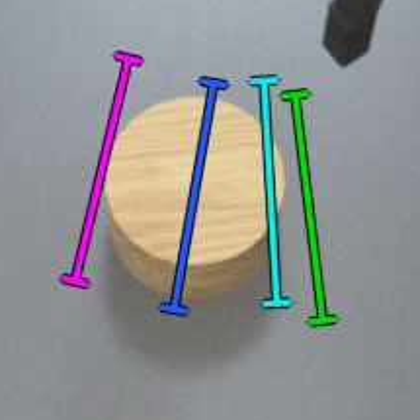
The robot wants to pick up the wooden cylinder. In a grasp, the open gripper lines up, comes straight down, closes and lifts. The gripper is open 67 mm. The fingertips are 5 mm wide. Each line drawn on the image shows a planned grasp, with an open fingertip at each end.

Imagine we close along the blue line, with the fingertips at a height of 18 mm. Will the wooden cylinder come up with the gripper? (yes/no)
yes
